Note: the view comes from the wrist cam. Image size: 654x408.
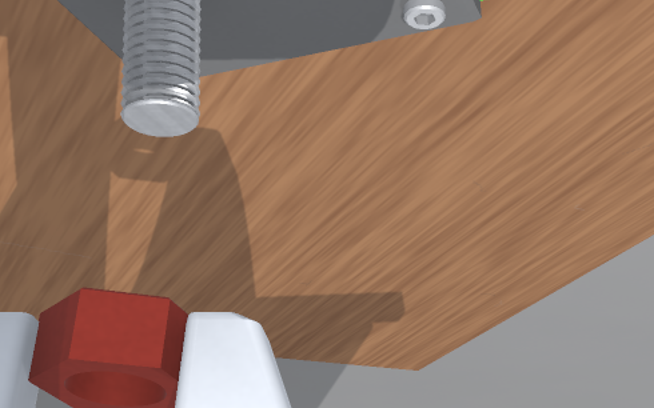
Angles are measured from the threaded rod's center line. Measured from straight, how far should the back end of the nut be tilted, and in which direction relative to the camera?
4.3°, away from the camera
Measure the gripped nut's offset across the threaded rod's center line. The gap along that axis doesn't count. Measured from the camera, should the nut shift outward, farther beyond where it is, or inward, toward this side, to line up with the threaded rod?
Outward
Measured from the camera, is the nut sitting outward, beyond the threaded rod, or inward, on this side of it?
Inward
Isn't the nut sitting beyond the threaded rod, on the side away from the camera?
No
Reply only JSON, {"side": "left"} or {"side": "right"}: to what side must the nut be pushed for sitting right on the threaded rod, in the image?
{"side": "right"}
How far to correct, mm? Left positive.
-3 mm
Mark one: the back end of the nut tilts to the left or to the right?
left
